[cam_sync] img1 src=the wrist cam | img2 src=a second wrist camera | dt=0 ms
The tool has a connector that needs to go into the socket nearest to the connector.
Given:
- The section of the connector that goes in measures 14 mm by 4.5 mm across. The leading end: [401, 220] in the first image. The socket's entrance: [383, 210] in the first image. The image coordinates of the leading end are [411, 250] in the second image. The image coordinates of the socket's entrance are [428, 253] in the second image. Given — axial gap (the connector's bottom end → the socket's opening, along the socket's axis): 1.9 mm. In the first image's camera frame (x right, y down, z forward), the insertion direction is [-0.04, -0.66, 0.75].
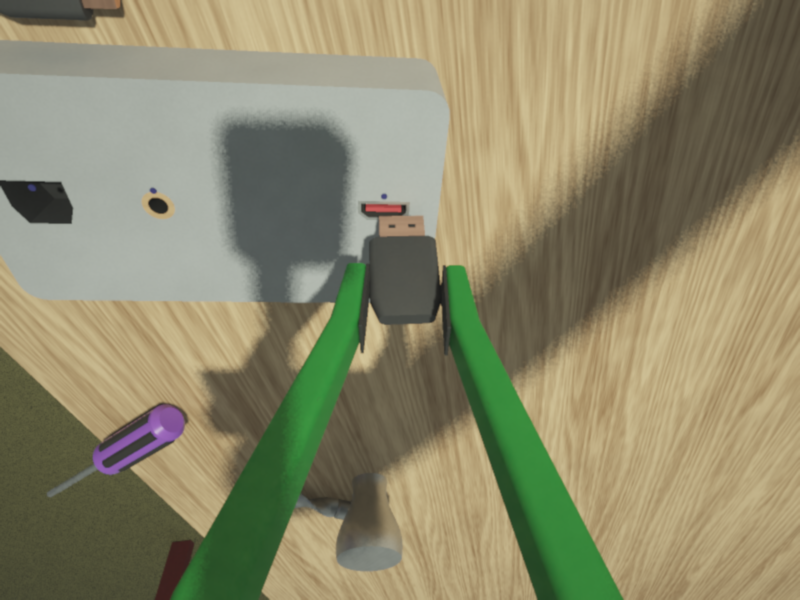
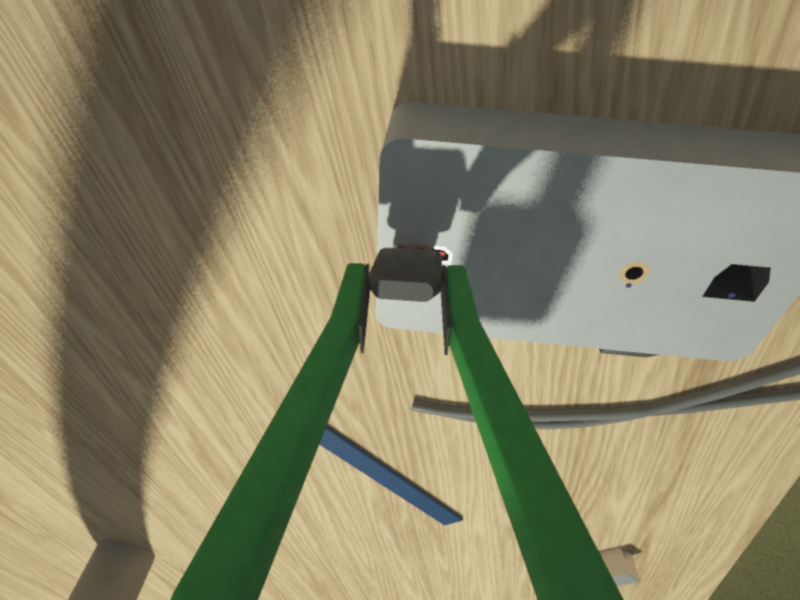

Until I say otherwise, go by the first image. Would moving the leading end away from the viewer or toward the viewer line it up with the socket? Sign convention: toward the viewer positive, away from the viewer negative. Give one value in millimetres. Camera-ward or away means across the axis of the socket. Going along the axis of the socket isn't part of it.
2.6
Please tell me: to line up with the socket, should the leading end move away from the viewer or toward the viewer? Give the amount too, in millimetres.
2.6 mm toward
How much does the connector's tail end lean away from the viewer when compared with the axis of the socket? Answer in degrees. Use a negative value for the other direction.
18
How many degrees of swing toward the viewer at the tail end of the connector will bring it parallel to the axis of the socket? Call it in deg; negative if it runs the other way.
18
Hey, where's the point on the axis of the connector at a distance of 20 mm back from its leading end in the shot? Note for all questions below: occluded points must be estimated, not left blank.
[404, 272]
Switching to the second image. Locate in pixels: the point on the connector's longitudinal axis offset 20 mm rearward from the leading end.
[407, 270]
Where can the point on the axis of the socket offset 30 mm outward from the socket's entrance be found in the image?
[423, 313]
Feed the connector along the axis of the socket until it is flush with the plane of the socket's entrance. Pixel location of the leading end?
[412, 247]
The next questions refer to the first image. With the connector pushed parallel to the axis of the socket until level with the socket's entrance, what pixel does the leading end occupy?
[400, 216]
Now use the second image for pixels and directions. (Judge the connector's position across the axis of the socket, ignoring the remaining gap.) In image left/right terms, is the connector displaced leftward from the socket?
Yes
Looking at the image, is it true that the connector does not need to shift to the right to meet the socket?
No
